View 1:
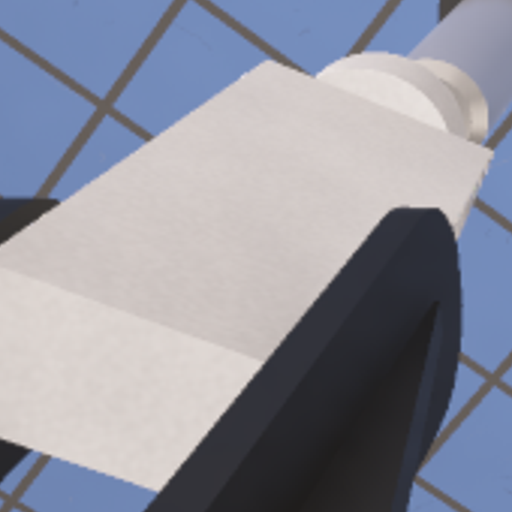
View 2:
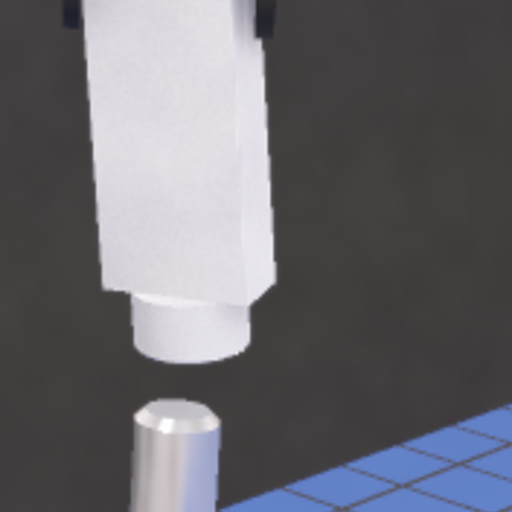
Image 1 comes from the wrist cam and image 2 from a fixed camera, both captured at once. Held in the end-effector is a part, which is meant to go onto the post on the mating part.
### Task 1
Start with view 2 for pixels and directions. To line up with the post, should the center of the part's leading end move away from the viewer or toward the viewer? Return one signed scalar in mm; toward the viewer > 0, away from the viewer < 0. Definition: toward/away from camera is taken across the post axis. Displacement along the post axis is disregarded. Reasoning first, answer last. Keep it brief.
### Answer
View 2: leading end at (192, 341), post at (178, 409)
View 1: leading end at (381, 132), post at (428, 117)
Let g be the gap along the axis, d the offset away from view 2's camera, and s the offset to the right in view 2
s ≈ 1.8 mm
In view 2 it looks 11.7 mm out along the axis: 0.95 g + 0.31 d = 11.7
In view 1 it looks -3.0 mm across the axis (right is positive): 0.65 d - 0.76 s = -3.0
Solving: g = 13.1 mm, d = -2.5 mm
Answer: -2.5
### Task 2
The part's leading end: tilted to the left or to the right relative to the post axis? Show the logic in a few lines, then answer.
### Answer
Leading end at (192, 341)
50 mm back along its center line: (174, 60)
If it were straight, that would be at (208, 53)
The difference has a component of 33.2 px to the left
At about 5.97 px/mm, that's 33.2 / 5.97 = 5.6 mm
Its back end leans asin(5.6 / 50) = 6° that way, so its leading end points to the right
Answer: Right
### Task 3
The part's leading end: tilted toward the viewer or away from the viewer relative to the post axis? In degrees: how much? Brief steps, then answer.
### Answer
If it were straight, the part would be seen about 74° from end-on
It's seen about 68° from end-on
Its back end leans 74 - 68 = 6° toward the viewer, so its leading end points away from the viewer
Answer: 6 degrees away
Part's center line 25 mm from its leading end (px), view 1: (333, 187)
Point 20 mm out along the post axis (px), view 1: (380, 173)
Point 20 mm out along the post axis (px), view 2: (184, 297)
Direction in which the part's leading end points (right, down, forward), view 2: [0.08, 0.98, 0.20]
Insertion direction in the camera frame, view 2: [-0.04, 0.99, 0.10]
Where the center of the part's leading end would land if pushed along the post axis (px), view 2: (188, 415)
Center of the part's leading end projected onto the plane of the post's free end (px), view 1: (413, 98)
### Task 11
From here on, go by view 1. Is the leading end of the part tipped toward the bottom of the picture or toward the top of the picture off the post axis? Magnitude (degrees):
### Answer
6 degrees down
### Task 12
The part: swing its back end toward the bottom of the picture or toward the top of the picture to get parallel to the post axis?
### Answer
Down
